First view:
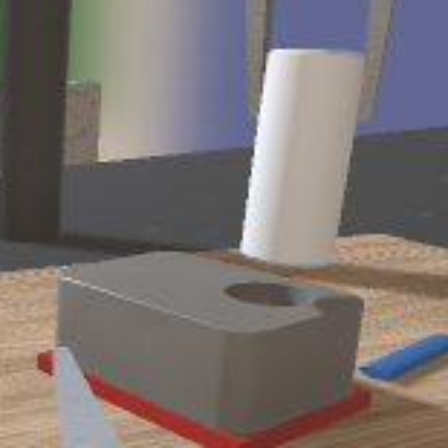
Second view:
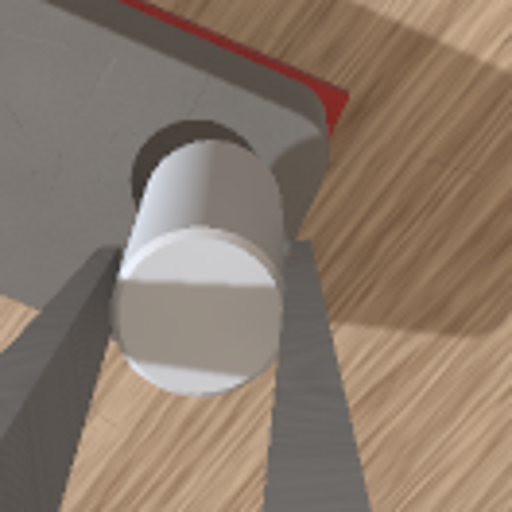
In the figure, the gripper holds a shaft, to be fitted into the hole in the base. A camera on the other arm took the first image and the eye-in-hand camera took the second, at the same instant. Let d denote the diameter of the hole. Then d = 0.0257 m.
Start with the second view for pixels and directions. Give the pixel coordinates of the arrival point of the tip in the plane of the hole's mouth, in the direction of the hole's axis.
[216, 188]
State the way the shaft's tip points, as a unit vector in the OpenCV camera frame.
[-0.04, -0.25, 0.97]
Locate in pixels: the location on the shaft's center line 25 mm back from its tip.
[208, 246]
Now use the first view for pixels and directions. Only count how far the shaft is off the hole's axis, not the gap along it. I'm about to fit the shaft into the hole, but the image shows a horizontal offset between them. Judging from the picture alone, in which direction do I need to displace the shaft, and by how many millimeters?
Left, 3.5 mm.
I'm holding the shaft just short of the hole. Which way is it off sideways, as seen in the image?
Right.
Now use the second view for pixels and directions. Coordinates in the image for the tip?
[213, 205]
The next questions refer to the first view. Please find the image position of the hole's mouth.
[268, 293]
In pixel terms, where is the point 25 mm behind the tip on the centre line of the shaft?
[298, 171]
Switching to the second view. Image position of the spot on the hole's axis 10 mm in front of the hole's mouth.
[193, 199]
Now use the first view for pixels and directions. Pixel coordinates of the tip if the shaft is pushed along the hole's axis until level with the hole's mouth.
[281, 296]
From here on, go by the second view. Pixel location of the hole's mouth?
[197, 183]
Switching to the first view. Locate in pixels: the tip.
[285, 259]
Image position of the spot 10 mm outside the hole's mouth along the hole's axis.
[272, 260]
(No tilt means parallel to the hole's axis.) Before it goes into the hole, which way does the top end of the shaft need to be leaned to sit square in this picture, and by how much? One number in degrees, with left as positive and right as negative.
2°
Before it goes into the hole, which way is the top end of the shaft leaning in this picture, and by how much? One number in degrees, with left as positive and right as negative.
-2°
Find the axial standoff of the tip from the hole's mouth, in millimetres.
11.2
